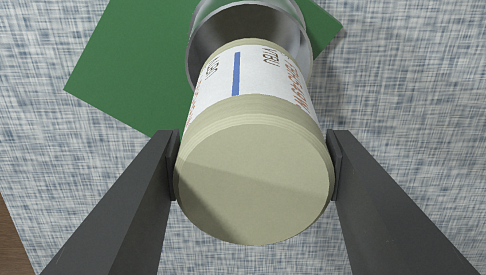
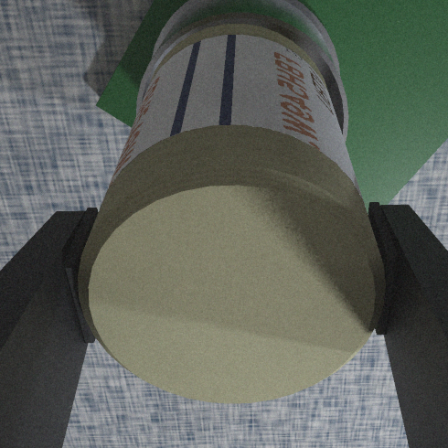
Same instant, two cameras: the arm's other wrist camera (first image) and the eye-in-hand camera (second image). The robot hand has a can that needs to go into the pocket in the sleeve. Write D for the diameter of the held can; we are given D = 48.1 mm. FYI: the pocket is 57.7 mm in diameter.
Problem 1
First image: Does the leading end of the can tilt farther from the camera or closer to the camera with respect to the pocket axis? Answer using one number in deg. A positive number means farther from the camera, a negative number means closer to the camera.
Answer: +3
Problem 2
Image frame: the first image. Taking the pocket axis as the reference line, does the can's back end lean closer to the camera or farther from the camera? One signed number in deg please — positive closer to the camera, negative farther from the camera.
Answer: +3
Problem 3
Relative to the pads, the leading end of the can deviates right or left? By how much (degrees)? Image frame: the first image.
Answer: 0°
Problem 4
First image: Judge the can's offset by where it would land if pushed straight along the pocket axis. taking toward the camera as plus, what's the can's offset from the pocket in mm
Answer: -6 mm
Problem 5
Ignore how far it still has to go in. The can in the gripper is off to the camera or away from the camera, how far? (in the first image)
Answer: Away from the camera, 6 mm.
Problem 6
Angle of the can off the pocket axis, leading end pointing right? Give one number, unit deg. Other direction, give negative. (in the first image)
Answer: +1
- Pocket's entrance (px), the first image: [249, 66]
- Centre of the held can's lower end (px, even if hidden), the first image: [250, 89]
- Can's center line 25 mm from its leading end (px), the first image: [251, 113]
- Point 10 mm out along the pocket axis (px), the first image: [249, 74]
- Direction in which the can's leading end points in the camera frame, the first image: [0.00, -0.50, 0.87]
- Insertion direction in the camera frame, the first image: [-0.02, -0.54, 0.84]
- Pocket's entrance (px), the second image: [243, 125]
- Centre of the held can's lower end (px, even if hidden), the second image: [239, 117]
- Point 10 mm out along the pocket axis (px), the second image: [242, 138]
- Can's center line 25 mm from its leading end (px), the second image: [238, 160]
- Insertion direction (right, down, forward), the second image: [-0.02, -0.55, 0.84]
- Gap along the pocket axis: 12 mm
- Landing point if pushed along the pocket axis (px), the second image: [240, 103]
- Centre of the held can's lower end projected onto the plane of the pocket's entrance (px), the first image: [250, 78]
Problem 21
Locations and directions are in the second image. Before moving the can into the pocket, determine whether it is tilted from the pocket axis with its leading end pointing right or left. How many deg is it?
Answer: 1° left
